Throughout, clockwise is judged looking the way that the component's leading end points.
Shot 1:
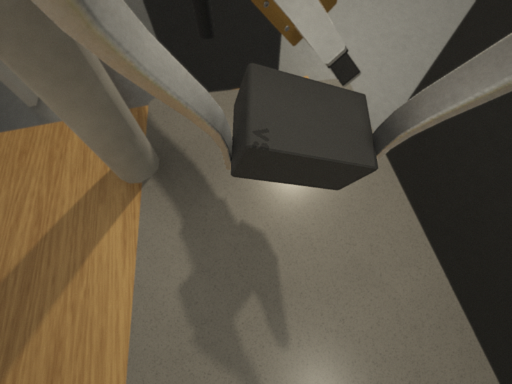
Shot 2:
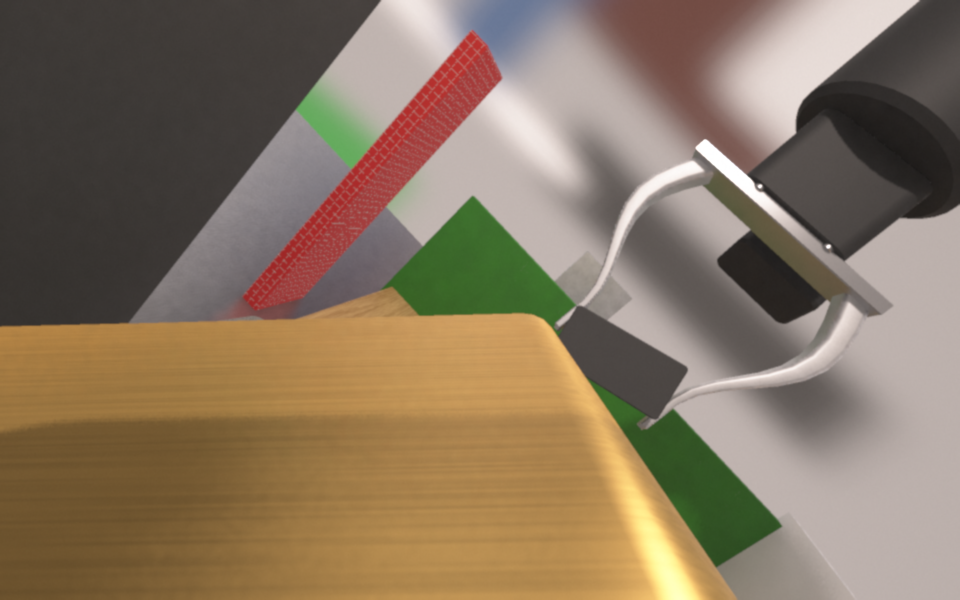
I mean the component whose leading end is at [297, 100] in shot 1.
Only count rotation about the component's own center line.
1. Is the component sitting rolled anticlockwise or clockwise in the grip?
Clockwise

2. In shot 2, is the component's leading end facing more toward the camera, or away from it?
Toward
